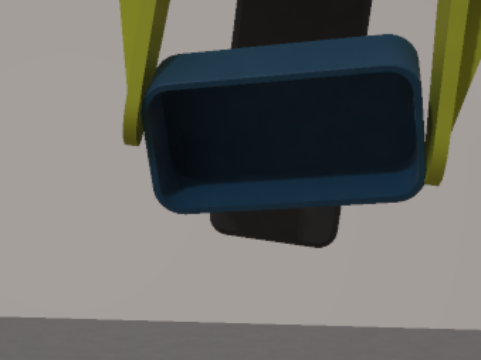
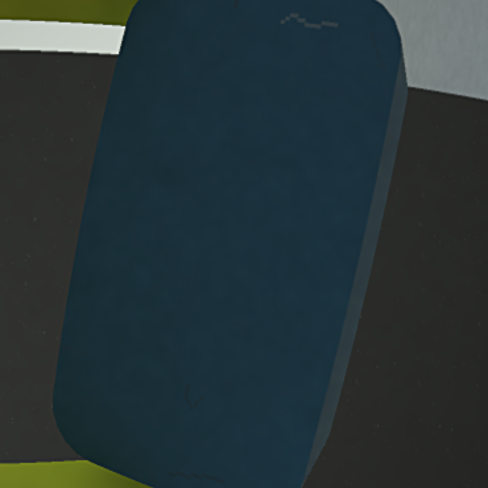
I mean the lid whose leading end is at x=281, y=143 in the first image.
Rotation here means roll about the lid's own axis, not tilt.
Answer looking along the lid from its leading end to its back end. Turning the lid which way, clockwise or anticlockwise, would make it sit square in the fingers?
Clockwise
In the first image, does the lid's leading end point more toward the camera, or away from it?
Toward
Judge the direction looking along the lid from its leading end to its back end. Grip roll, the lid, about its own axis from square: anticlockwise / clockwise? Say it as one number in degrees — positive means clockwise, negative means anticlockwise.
-13
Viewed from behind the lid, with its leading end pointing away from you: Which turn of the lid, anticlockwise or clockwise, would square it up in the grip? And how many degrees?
Anticlockwise, 13°
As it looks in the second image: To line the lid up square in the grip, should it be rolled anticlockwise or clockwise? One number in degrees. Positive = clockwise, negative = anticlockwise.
-13
